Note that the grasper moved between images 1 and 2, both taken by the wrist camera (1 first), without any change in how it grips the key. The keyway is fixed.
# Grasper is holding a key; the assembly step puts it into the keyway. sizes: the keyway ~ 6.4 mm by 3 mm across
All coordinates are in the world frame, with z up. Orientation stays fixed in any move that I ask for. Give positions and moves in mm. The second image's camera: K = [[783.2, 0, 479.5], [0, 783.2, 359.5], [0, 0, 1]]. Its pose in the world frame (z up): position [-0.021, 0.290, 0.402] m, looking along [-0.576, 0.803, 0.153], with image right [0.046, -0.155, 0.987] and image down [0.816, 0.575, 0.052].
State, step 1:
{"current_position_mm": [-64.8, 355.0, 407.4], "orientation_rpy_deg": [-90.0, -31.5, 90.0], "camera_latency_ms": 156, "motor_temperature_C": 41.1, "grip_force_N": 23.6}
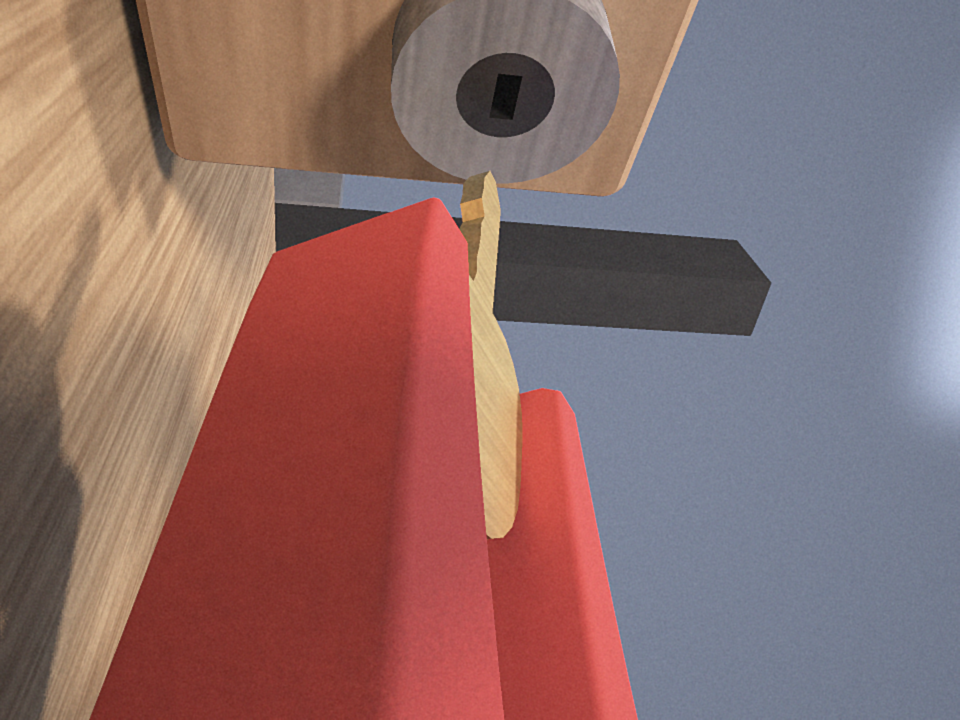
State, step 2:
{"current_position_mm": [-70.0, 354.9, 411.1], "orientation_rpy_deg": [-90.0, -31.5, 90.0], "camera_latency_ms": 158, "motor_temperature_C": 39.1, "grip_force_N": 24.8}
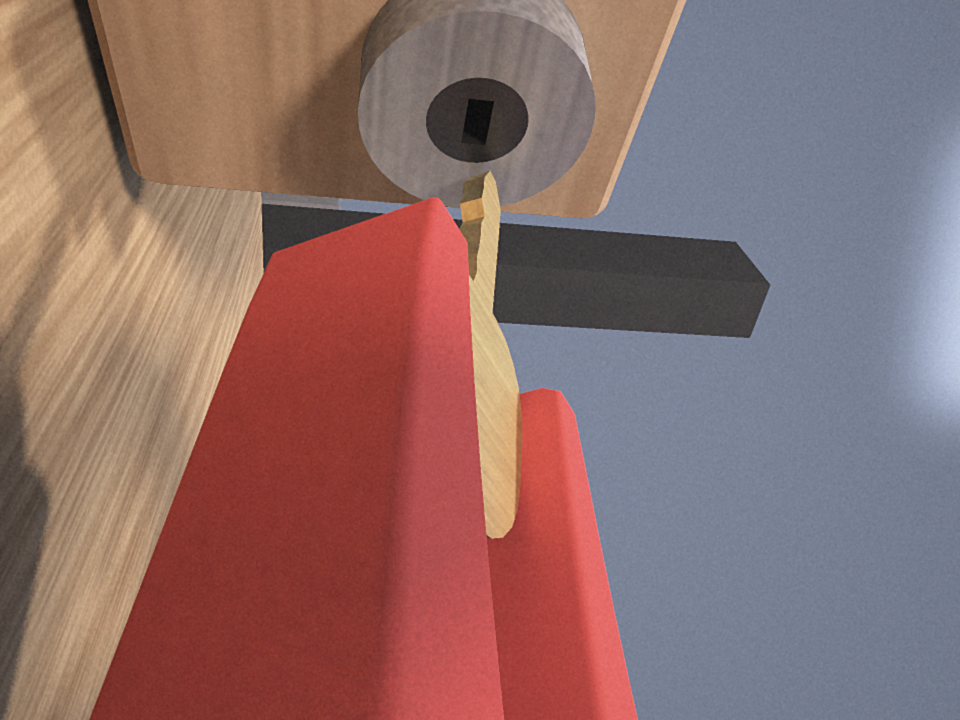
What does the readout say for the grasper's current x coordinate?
-70.0 mm
